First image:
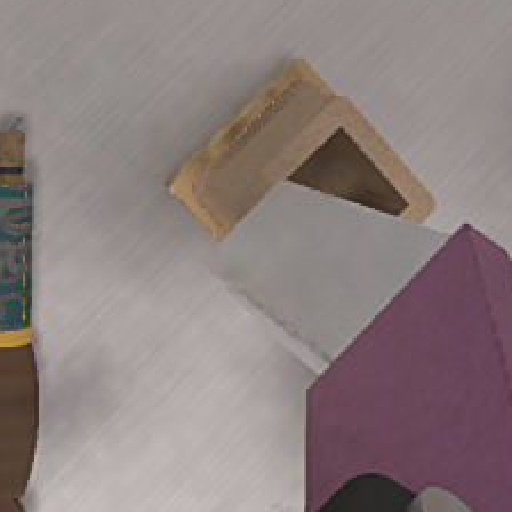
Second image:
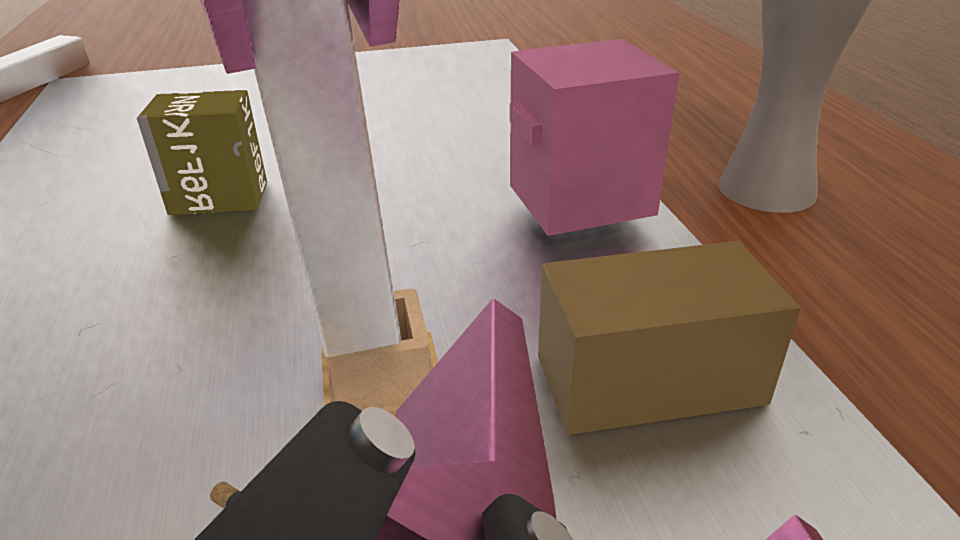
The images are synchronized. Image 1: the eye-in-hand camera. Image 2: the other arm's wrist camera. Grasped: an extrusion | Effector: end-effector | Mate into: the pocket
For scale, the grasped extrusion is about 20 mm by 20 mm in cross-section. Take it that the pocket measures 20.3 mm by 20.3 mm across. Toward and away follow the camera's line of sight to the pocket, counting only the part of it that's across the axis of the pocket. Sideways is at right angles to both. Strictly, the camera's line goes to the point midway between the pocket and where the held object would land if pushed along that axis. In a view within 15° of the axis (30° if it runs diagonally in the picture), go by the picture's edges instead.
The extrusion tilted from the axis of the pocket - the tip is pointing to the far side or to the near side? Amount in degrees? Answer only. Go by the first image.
Far side, 2°
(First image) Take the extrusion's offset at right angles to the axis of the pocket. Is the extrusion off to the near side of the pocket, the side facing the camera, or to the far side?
near
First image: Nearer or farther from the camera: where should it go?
farther
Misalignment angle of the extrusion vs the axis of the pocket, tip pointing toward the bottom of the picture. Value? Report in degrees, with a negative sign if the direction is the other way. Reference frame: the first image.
1
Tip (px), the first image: [282, 260]
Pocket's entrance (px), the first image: [337, 204]
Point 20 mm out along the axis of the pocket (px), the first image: [379, 221]
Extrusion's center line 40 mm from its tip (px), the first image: [366, 309]
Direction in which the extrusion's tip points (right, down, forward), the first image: [-0.29, 0.00, 0.96]
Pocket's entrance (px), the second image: [374, 322]
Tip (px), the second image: [360, 326]
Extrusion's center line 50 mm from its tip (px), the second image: [326, 158]
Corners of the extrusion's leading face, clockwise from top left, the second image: [320, 311], [391, 298], [401, 342], [325, 358]
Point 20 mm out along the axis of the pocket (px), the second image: [367, 267]
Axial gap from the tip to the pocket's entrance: 11.5 mm
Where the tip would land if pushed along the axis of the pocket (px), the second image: [364, 358]
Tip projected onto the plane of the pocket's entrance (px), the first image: [262, 247]
